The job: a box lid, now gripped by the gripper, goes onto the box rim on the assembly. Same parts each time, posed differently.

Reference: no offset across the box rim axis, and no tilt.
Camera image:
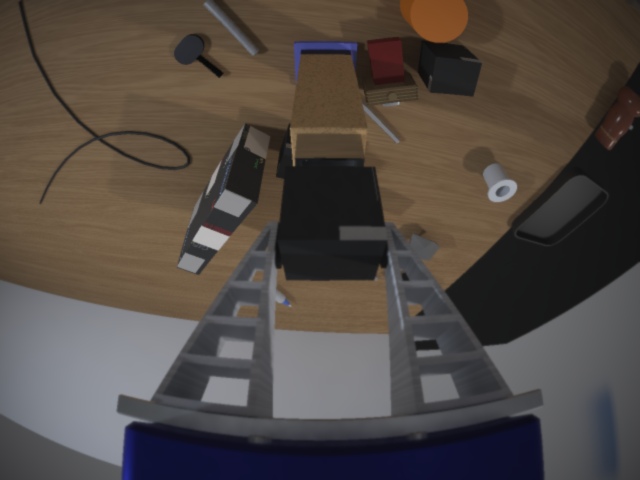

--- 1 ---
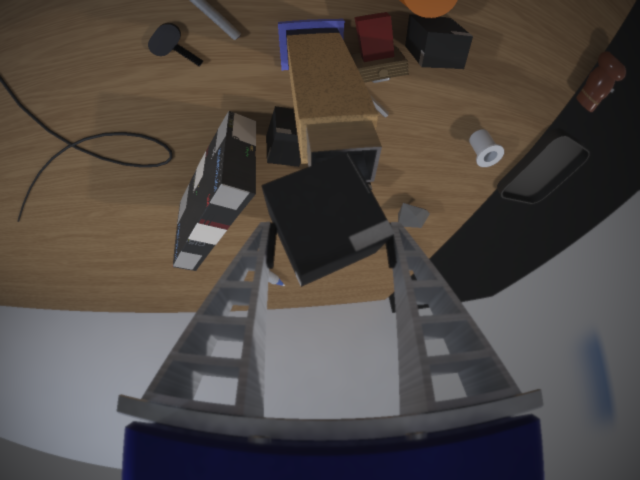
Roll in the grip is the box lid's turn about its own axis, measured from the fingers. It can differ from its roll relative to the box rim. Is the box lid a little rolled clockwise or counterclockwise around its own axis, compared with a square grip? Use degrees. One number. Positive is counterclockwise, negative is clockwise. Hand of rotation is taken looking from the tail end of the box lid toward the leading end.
-4
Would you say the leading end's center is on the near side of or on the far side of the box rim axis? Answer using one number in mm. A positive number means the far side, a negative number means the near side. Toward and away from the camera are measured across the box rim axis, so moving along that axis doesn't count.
-3.8
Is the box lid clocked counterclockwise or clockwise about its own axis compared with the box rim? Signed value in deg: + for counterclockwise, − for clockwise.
1
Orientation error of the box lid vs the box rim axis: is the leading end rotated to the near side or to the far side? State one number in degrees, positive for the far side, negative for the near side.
-16
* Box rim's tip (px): (345, 167)
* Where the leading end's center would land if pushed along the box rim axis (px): (303, 169)

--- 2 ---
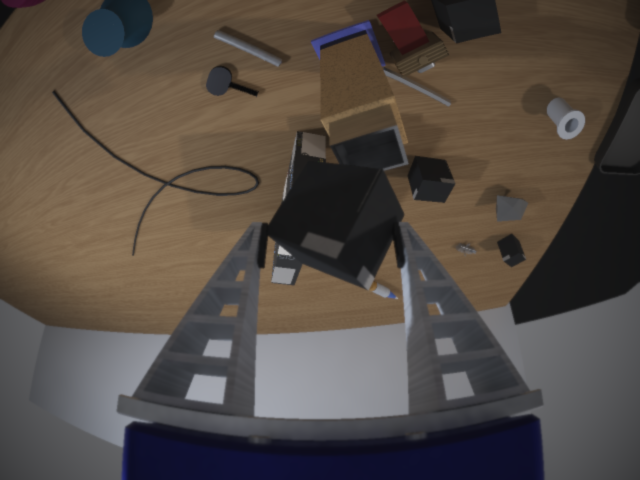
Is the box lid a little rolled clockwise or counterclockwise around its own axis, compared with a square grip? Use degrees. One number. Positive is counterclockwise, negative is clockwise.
32
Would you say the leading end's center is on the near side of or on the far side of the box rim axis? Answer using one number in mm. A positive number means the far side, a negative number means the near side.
2.8
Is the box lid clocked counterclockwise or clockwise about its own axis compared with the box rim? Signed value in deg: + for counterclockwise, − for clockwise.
4
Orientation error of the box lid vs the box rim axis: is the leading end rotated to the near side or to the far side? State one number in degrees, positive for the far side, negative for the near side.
-12
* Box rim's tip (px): (370, 154)
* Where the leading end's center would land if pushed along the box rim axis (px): (354, 161)

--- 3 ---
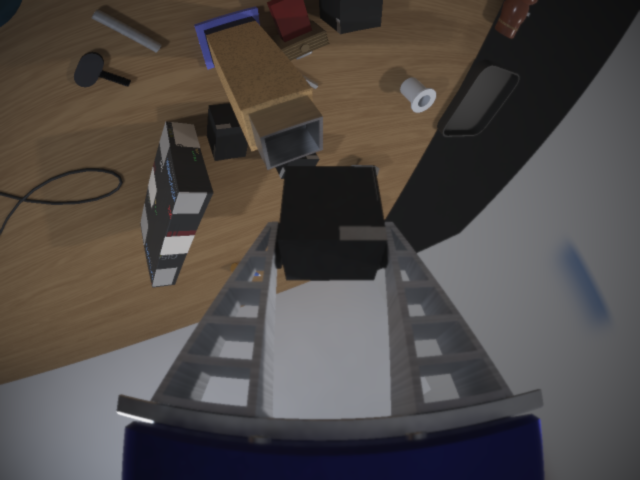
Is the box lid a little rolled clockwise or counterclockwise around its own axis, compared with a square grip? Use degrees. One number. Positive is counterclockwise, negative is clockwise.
0
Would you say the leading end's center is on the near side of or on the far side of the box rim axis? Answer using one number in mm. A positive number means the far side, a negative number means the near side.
5.2
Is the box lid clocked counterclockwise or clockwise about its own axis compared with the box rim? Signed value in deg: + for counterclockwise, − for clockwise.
-2
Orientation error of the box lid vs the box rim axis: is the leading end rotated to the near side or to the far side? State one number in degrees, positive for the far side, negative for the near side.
17
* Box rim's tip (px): (293, 143)
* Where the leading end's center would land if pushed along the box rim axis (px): (303, 146)

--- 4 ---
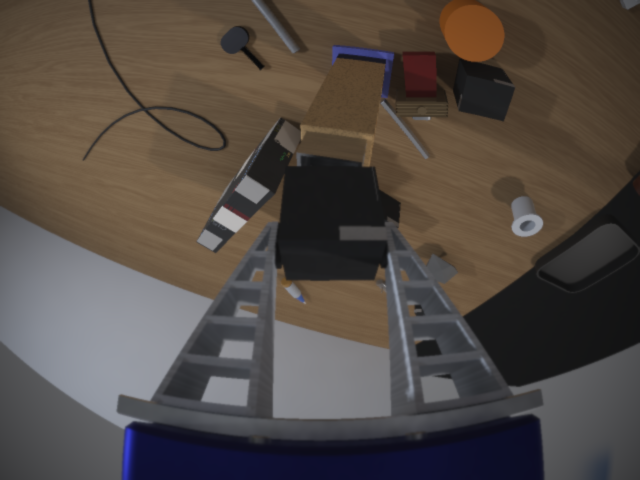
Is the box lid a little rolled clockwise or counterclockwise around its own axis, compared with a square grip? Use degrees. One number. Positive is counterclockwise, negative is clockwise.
0
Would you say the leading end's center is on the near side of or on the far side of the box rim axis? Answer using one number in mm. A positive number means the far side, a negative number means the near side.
-3.4
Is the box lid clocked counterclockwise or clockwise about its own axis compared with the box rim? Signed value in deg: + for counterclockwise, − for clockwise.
0
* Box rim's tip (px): (328, 176)
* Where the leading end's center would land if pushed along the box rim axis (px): (335, 172)

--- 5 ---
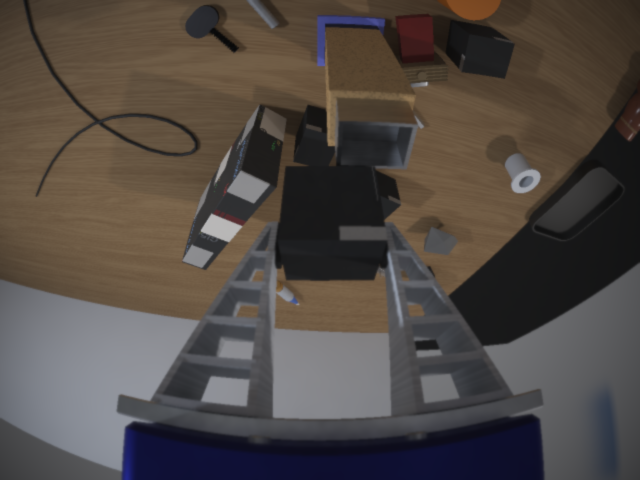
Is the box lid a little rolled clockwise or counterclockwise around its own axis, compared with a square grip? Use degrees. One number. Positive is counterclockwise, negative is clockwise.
0
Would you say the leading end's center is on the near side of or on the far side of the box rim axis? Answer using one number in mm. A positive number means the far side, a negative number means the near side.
18.8
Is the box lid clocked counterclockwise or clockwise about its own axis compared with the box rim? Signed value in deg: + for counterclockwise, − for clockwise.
0
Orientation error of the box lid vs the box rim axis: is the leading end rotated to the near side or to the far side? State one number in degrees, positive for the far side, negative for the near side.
0
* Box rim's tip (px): (375, 146)
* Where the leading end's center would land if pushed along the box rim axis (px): (329, 186)

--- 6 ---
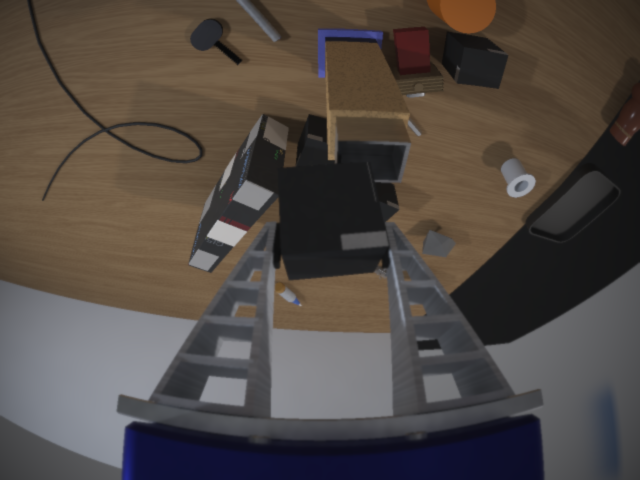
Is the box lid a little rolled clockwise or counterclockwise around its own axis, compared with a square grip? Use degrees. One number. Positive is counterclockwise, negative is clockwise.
0
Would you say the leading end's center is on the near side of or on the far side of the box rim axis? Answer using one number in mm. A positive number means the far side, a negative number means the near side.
4.7
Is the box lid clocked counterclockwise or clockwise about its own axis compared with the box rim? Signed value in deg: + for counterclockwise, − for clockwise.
0
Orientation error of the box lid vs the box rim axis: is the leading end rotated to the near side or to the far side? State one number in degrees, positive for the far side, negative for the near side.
-11
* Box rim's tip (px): (372, 162)
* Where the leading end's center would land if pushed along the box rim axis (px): (323, 175)

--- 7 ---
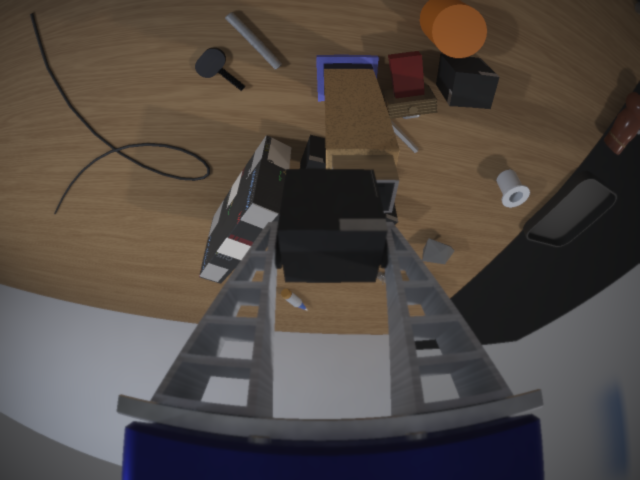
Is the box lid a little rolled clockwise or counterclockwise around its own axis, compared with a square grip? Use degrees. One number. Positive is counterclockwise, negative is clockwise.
0
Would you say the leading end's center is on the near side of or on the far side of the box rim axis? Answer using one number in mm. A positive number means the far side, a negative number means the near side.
-8.9
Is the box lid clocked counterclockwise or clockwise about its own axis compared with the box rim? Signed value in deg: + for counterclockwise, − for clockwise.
-2
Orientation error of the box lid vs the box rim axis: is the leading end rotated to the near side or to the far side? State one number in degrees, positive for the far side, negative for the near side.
9
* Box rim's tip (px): (364, 197)
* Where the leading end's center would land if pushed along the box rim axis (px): (329, 186)
